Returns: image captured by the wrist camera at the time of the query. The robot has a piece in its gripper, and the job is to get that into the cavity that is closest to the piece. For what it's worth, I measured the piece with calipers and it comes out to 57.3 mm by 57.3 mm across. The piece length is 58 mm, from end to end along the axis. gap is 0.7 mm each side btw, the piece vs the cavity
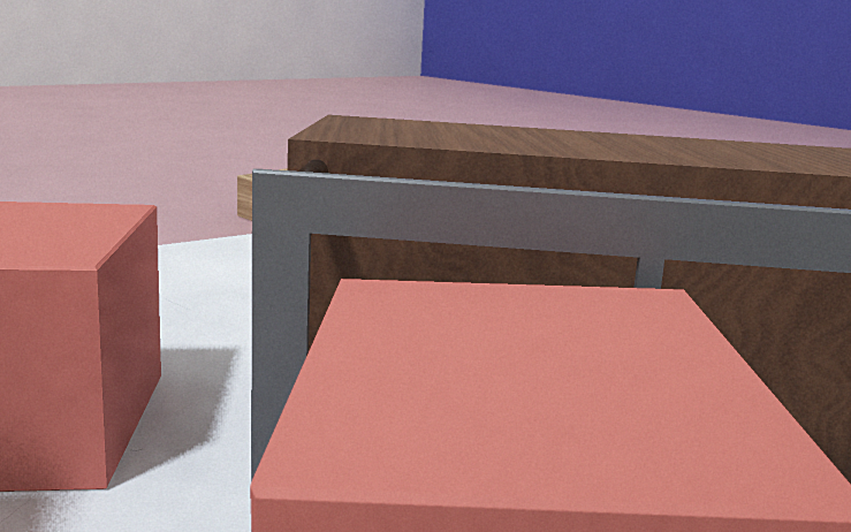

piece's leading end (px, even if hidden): [503, 435]
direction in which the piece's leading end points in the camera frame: [0.04, -0.21, 0.98]
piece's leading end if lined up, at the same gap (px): [460, 415]
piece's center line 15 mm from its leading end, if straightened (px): [506, 488]
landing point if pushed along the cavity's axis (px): [502, 415]
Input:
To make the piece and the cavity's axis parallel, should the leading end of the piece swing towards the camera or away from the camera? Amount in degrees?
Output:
0°
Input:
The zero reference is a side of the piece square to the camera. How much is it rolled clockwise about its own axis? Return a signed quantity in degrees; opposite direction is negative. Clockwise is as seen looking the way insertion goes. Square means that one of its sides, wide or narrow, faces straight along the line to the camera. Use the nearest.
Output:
9
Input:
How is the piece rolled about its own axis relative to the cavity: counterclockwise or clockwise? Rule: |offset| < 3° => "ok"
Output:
ok
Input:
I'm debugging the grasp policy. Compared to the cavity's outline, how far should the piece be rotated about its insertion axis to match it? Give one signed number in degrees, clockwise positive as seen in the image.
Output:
2°
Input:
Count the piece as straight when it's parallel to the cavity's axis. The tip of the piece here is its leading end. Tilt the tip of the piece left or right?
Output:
Right
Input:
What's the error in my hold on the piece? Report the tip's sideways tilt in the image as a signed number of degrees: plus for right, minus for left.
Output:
-2°
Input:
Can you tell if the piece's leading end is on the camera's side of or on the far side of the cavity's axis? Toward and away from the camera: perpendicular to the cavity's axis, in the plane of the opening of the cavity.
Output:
far side
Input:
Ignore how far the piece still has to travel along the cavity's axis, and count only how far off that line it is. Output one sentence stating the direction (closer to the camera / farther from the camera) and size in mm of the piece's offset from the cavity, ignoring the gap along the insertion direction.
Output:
The piece is 4 mm farther from the camera.
